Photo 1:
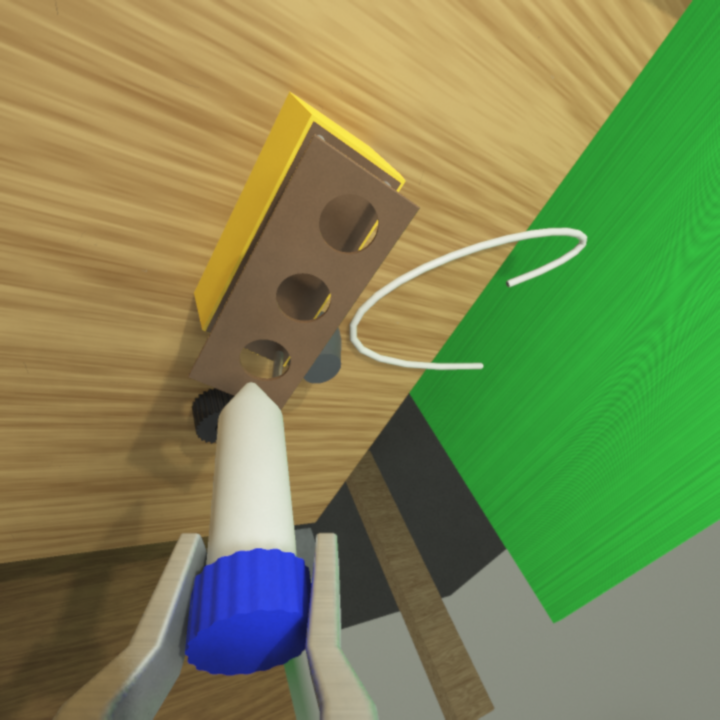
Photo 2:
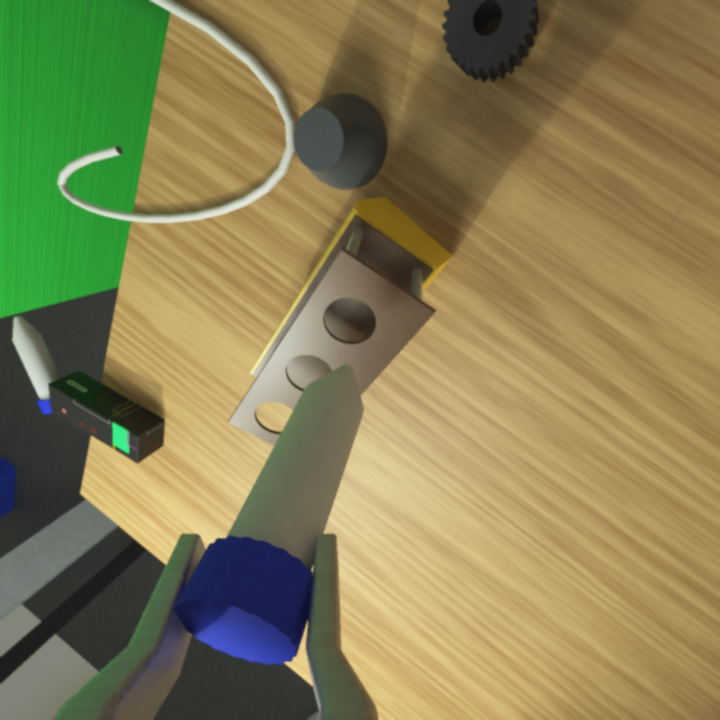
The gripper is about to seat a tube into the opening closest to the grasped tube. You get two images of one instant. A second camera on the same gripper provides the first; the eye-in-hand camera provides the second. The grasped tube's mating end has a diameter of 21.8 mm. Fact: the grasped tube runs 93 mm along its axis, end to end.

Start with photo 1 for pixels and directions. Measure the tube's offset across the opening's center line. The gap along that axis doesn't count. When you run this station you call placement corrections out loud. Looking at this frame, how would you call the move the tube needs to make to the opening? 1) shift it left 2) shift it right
2

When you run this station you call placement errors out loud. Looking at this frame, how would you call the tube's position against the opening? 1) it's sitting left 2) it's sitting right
1

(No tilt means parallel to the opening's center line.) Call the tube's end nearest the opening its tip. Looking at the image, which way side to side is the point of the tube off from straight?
Left

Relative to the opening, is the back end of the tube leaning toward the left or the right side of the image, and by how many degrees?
Toward the right side, 6 degrees

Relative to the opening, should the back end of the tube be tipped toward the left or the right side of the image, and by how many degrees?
Toward the left side, 6 degrees

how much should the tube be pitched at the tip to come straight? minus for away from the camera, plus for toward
+2°

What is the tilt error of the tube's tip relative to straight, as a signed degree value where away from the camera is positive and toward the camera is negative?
+2°

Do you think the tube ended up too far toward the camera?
Yes

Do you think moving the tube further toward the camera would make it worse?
Yes
